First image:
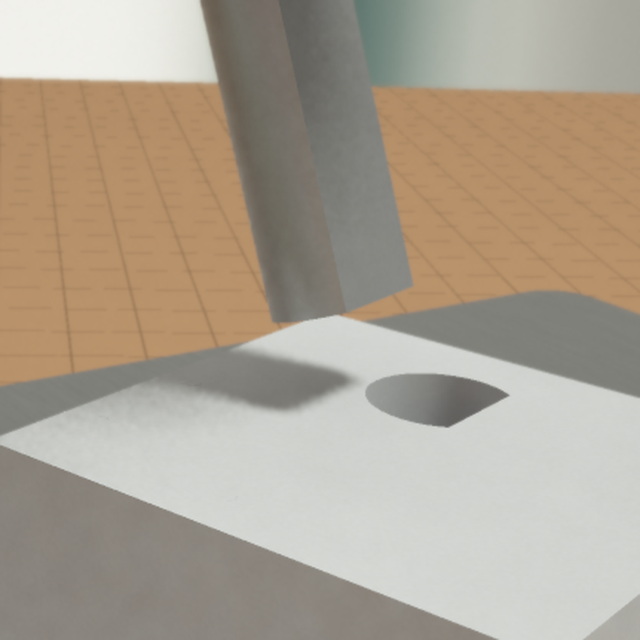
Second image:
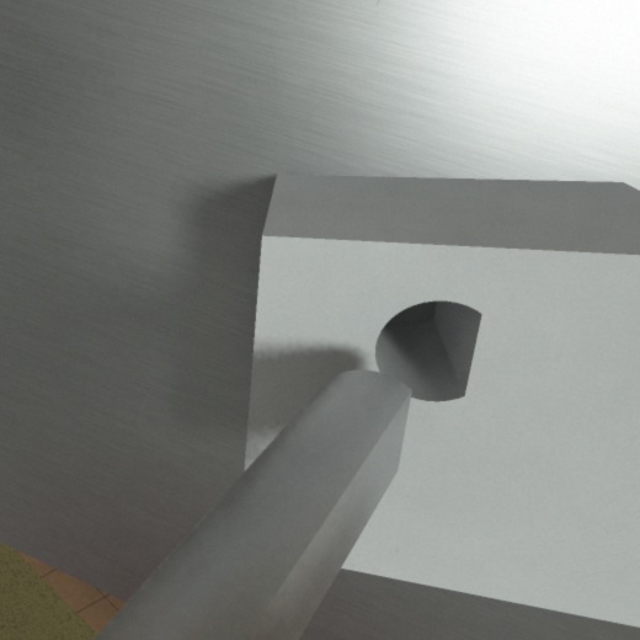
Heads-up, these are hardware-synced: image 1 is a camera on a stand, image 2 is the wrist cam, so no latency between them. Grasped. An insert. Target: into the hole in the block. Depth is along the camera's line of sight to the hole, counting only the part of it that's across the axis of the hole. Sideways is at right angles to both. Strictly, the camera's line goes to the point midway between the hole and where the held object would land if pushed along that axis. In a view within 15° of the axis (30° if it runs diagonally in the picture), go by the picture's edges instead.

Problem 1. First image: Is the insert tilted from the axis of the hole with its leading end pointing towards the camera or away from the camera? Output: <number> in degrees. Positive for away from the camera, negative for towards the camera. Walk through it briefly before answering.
If it were straight, the insert would be seen about 73° from end-on
It's seen about 84° from end-on
Its tail end leans 84 - 73 = 11° away from the camera, so its leading end points towards the camera
=> -11

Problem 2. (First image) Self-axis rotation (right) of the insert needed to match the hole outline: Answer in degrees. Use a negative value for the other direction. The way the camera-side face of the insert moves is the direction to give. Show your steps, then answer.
Across its leading end, its midline runs from (298, 311) to (394, 297)
Matched to the hole, that would run from (298, 311) to (394, 297)
So it's rolled about 0°
=> 0

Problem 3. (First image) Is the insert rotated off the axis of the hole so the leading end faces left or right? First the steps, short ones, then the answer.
Leading end at (345, 304)
30 mm back along its center line: (301, 102)
If it were straight, that would be at (364, 100)
The difference has a component of 64.3 px left
At about 7.05 px/mm, that's 64.3 / 7.05 = 9.1 mm
Its tail end leans asin(9.1 / 30) = 18° that way, so its leading end points right
=> right
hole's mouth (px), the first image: (441, 399)
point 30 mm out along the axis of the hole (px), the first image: (464, 204)
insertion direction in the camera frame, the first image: [-0.04, 0.93, 0.38]
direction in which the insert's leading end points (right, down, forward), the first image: [0.23, 0.96, 0.16]
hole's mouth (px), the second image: (436, 352)
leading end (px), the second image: (370, 421)
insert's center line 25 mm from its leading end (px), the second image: (325, 483)
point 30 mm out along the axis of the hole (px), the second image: (464, 427)
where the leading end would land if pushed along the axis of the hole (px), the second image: (365, 387)
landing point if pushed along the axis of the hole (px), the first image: (336, 395)

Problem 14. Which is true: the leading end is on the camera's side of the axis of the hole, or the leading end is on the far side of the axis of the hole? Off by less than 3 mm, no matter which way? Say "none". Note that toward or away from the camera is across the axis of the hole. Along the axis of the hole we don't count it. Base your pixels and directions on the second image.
far side

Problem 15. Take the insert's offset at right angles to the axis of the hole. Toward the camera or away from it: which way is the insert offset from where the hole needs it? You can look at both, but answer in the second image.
Away
